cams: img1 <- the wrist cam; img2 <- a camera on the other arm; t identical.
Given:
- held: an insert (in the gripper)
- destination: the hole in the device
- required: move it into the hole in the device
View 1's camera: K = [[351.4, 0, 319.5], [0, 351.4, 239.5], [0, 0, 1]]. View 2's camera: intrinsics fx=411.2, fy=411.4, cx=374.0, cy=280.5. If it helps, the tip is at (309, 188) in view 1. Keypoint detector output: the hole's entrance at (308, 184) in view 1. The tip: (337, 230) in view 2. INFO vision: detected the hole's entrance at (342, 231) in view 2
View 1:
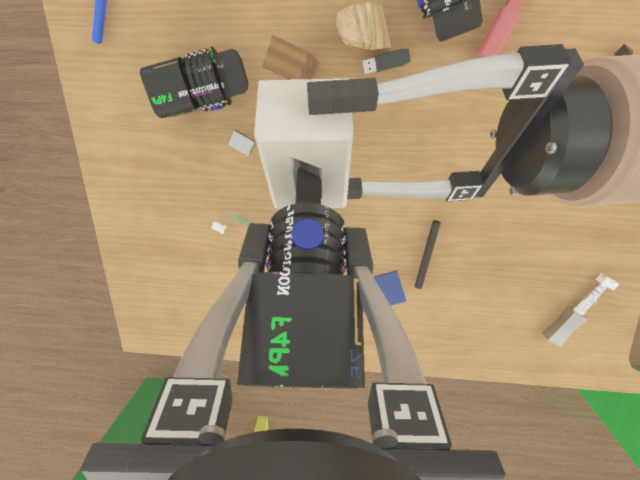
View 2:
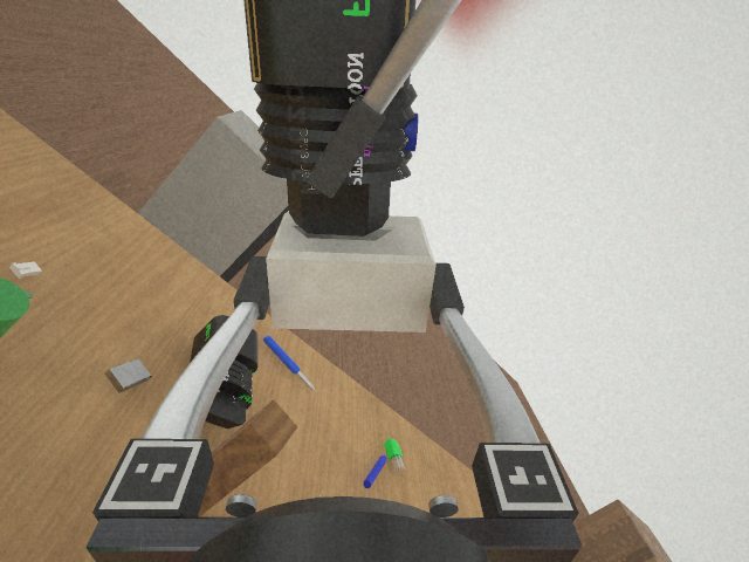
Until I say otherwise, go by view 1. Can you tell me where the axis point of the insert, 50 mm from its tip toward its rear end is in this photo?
(305, 287)
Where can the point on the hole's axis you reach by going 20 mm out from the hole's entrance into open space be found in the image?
(308, 221)
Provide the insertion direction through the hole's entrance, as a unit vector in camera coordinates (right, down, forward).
[-0.01, -0.91, 0.42]
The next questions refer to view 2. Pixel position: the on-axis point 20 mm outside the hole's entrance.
(343, 180)
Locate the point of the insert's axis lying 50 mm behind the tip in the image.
(336, 85)
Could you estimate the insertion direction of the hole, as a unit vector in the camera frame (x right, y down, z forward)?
[-0.06, 0.85, 0.52]
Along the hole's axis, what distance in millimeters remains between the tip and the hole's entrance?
0.8 mm
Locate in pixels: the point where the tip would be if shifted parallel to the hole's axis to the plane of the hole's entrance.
(337, 231)
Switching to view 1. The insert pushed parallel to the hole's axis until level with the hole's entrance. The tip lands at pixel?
(309, 186)
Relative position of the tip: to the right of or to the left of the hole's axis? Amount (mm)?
Right, 0.4 mm
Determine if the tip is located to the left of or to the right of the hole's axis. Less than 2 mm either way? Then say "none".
none
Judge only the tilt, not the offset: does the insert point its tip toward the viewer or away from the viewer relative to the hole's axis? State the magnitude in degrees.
Toward, 1°
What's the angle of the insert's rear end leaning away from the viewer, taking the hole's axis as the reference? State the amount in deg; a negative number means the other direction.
1
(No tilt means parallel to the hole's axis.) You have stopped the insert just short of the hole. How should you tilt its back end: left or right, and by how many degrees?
Right, 2°
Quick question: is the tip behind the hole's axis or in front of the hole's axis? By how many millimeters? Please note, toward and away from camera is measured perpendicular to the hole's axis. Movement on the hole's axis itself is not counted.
Behind, 2.0 mm
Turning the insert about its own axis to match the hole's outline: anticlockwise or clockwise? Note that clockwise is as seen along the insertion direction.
Anticlockwise
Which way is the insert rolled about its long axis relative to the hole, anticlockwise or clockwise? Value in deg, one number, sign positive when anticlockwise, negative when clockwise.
-4
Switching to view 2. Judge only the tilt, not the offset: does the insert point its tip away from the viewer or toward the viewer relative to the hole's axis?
Toward
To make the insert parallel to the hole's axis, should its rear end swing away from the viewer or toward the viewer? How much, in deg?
Toward, 2°
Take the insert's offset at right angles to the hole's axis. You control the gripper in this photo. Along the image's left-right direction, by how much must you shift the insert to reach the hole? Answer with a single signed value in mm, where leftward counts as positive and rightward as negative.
-2.0 mm
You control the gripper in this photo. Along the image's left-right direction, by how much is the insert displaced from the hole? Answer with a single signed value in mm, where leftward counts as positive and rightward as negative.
+2.0 mm
